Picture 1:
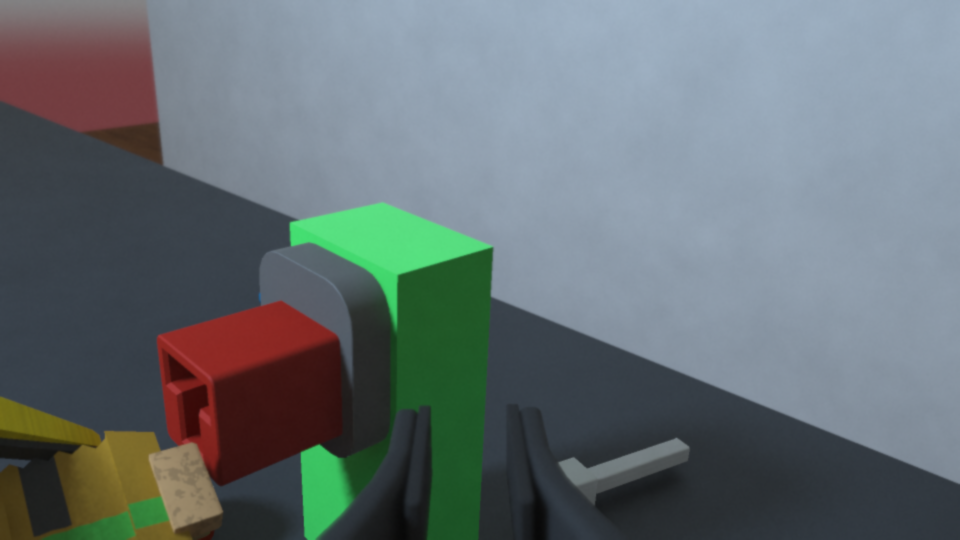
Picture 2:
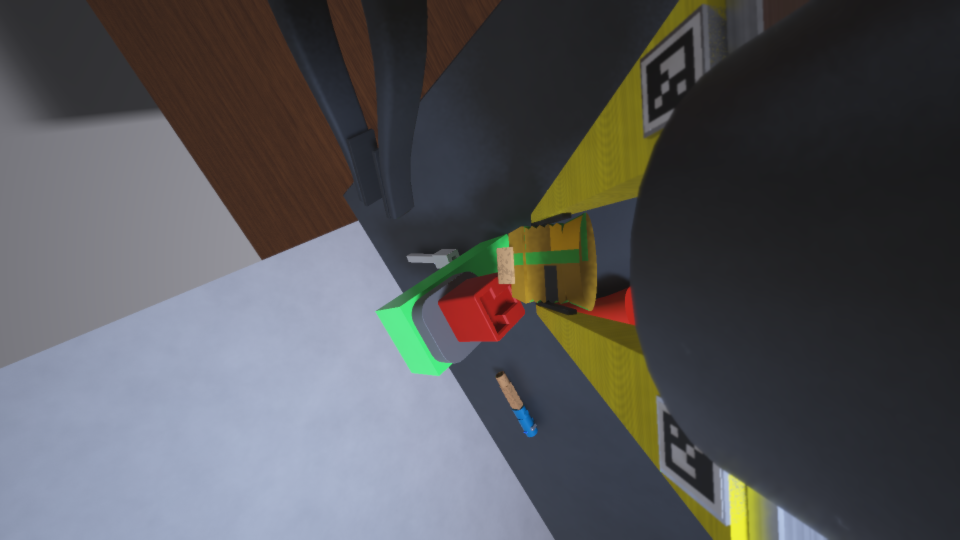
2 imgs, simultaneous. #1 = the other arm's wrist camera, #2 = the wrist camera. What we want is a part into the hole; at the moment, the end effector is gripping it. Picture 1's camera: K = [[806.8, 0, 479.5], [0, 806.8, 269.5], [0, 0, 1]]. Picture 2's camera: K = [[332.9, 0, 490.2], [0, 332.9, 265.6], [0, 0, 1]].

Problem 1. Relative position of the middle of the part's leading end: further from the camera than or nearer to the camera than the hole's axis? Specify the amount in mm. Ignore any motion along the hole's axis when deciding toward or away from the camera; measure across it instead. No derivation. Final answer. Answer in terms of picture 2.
6 mm further
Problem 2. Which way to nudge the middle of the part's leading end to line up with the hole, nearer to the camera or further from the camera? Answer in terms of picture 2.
nearer
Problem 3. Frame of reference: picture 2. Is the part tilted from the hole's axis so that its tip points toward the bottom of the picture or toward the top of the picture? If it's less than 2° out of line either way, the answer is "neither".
up
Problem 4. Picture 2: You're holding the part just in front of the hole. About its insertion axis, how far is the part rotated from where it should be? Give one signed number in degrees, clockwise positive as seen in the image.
+23°
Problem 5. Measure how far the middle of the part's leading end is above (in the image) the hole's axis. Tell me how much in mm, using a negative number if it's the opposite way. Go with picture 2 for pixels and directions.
21
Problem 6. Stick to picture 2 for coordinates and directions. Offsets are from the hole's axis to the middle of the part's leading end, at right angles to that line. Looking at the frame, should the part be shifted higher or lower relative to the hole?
Lower
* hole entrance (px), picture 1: (187, 409)
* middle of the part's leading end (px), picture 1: (207, 499)
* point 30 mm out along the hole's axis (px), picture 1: (55, 456)
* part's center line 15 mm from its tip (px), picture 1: (138, 521)
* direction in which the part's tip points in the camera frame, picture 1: [0.82, -0.17, 0.54]
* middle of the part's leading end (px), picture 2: (508, 265)
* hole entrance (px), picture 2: (501, 304)
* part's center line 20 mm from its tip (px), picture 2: (537, 263)
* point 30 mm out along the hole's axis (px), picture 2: (544, 299)
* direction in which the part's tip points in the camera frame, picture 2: [-0.73, 0.03, 0.68]
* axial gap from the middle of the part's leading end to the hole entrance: 5 mm
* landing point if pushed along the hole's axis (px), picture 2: (502, 266)
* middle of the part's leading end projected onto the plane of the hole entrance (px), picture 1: (226, 491)
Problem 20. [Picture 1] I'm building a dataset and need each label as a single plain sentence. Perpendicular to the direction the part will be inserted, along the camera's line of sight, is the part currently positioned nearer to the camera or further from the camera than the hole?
It is positioned nearer to the camera.
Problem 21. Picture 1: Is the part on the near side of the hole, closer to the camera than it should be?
Yes
